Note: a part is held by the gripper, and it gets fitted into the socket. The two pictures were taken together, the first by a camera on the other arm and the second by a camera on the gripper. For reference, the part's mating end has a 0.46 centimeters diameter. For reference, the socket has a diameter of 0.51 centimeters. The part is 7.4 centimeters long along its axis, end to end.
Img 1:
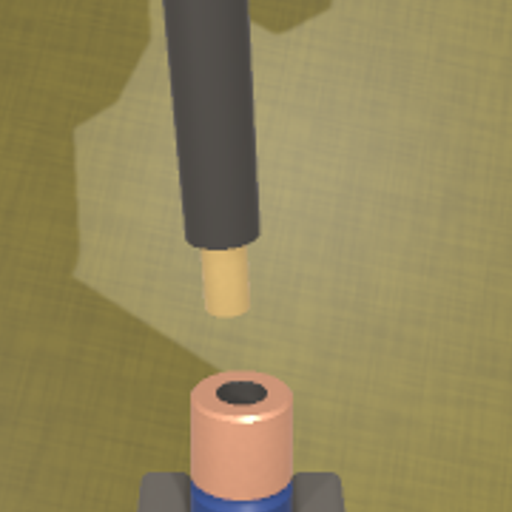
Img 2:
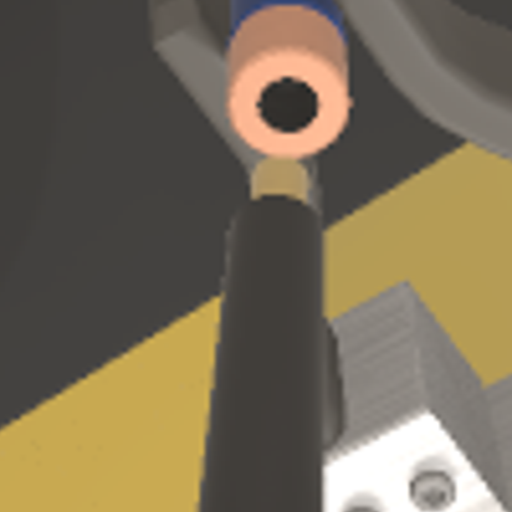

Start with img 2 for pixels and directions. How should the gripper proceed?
Swing the part's tail end 2 degrees to the right and 4 degrees toward the viewer, pivoting on its tip. Move the part 1 mm to the right and 1 mm toward the viewer. Then guide it straight in.
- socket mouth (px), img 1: (241, 392)
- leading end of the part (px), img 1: (228, 307)
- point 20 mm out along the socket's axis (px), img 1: (242, 203)
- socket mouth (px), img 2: (288, 105)
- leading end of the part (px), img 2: (280, 178)
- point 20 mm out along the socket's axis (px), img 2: (290, 231)
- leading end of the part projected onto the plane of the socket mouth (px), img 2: (279, 120)
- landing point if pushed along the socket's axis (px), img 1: (227, 396)
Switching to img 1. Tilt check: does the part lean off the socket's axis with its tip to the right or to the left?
right
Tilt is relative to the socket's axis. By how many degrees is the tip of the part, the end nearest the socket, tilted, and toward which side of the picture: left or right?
4° to the right
